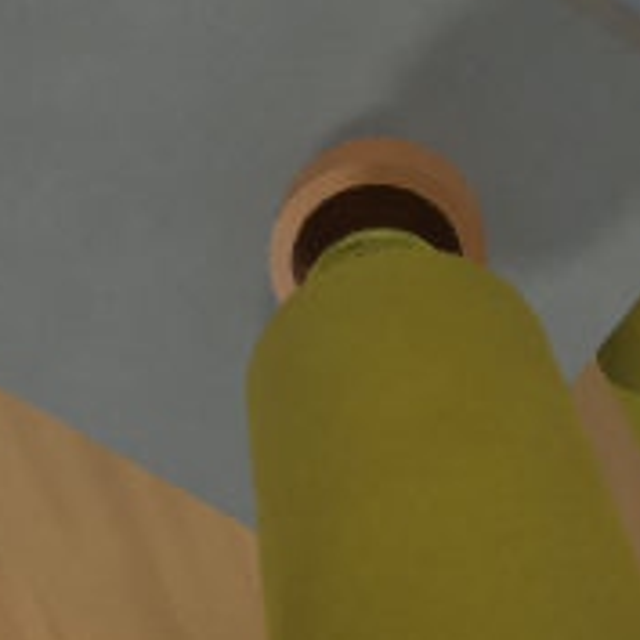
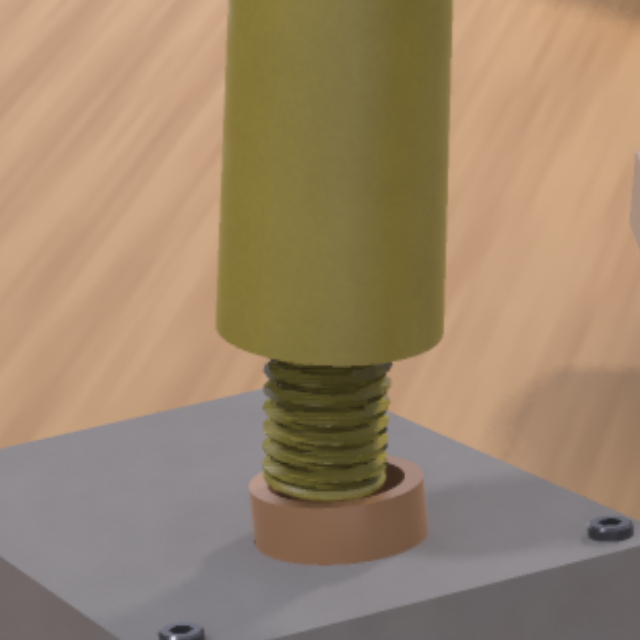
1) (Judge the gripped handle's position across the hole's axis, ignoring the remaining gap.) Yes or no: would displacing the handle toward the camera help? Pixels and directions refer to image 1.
Yes
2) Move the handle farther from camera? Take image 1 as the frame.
No
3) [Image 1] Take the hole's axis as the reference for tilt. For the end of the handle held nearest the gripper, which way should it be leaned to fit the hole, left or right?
left
